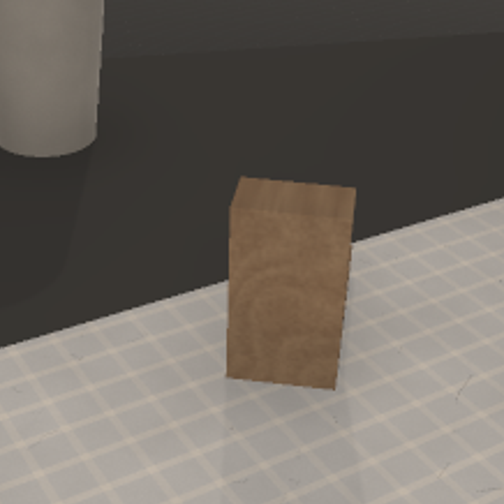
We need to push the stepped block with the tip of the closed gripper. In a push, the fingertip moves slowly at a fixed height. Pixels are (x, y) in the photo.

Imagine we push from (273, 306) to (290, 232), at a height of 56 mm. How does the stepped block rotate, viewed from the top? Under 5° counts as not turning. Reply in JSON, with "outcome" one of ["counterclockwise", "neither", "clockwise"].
{"outcome": "neither"}
